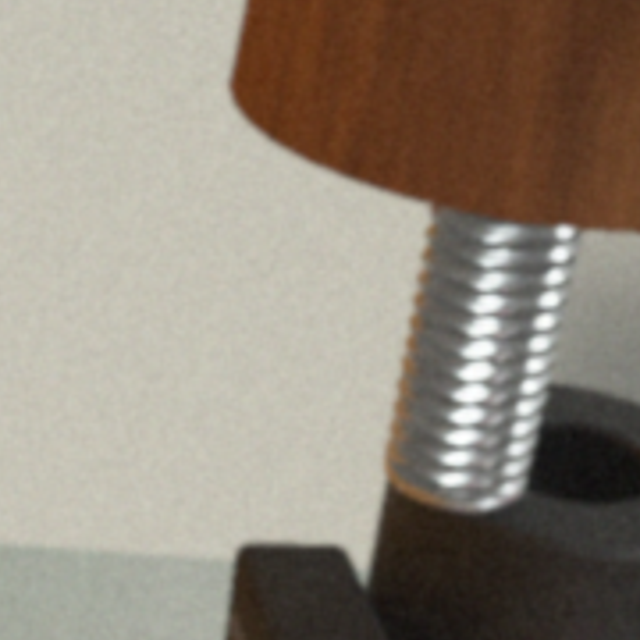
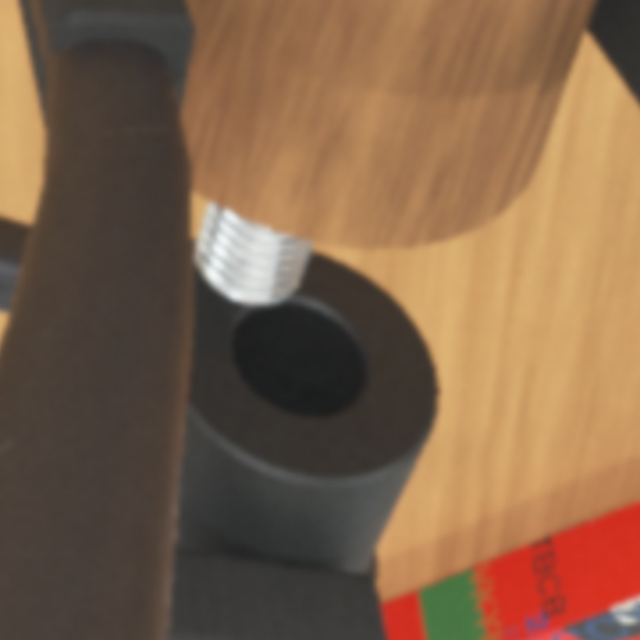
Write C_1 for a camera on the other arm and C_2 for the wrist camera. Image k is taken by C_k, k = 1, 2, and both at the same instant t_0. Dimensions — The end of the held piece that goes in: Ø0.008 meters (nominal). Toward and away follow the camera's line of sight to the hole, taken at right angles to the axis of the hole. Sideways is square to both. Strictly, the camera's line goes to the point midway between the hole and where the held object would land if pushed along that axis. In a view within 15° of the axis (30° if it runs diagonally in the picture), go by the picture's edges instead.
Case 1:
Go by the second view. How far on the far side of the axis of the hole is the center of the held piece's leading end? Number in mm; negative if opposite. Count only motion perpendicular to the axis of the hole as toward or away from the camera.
5.8
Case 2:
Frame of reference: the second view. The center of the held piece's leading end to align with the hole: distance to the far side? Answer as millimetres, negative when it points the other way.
-5.8
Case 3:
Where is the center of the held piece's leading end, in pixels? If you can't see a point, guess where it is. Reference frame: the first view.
(452, 476)
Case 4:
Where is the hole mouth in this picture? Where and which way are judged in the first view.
(569, 458)
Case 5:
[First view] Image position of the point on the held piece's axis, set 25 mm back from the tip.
(545, 37)
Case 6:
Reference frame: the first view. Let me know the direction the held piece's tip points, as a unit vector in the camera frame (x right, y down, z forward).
[-0.05, 0.86, 0.51]
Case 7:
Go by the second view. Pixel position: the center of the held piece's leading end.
(247, 261)
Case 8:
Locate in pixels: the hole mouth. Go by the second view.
(299, 354)
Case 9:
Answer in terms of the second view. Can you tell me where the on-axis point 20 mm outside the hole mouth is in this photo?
(370, 169)
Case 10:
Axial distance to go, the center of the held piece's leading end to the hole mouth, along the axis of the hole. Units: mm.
0.1 mm
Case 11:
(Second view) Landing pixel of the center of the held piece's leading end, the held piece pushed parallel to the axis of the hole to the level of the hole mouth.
(246, 262)
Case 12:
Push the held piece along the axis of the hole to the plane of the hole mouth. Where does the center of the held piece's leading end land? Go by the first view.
(451, 478)
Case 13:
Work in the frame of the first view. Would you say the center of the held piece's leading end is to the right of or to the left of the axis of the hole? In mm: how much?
left, 6.0 mm
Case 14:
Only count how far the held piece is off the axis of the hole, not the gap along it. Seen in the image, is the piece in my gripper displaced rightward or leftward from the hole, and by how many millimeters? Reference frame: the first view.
Leftward, 6.0 mm
